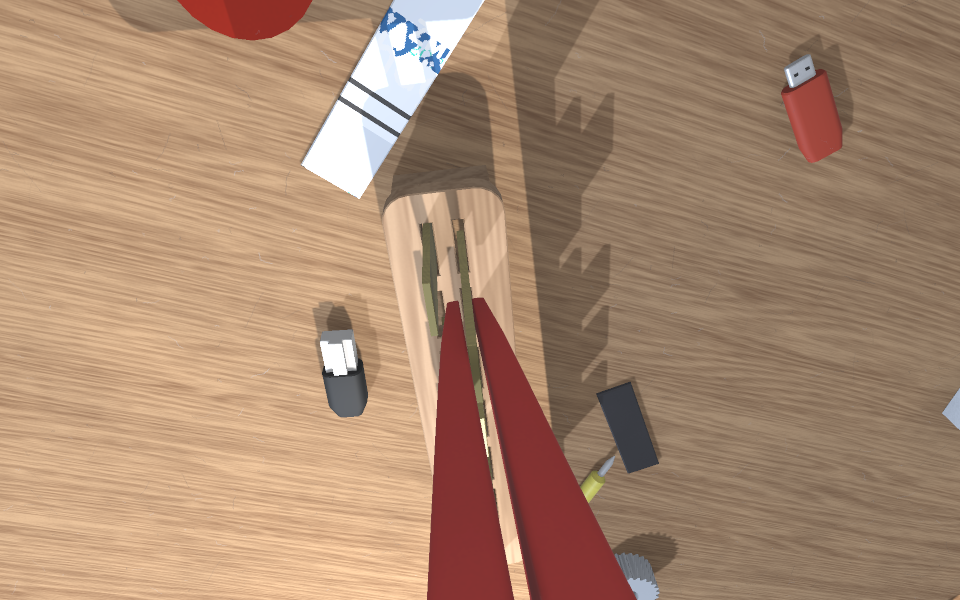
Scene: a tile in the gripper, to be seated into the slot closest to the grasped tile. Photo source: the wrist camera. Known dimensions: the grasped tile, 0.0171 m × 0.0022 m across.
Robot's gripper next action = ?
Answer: It's lined up and straight, so push it straight in.
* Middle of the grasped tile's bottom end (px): [462, 255]
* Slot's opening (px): [460, 246]
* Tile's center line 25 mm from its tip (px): [467, 298]
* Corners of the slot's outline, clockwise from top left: [451, 220], [463, 219], [469, 271], [458, 272]
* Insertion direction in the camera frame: [-0.07, -0.53, 0.84]
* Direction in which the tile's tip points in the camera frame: [-0.07, -0.53, 0.84]
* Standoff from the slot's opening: 6.1 mm
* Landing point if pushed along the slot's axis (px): [461, 246]
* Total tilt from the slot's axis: 0°
